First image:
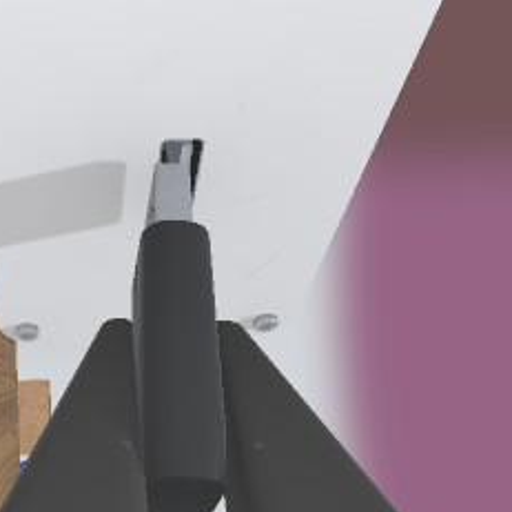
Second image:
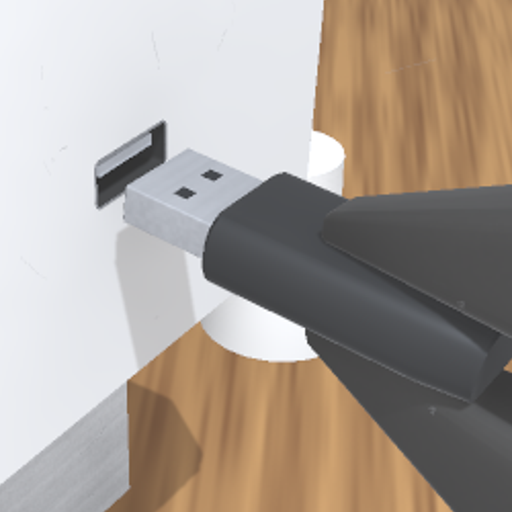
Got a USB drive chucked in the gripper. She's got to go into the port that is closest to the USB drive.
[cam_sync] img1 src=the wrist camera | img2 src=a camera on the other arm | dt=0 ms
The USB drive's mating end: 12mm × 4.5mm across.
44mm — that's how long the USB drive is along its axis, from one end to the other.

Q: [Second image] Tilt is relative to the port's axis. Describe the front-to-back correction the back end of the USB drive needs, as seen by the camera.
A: Leaning toward the camera
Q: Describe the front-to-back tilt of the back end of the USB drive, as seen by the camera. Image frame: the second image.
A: Leaning away from the camera
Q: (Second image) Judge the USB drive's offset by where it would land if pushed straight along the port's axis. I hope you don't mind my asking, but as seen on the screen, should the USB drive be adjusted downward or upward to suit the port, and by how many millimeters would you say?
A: Upward, 1.1 mm
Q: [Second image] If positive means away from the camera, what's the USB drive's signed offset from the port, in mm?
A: +1.7 mm
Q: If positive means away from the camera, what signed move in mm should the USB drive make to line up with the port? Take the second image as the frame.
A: -1.7 mm
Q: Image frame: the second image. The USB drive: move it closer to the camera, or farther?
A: Closer
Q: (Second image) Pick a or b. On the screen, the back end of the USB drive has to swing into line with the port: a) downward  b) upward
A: b
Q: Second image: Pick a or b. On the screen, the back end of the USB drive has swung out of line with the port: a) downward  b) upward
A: a
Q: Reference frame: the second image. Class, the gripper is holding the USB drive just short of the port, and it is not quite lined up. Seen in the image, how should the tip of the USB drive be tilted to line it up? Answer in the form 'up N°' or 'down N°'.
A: down 4°
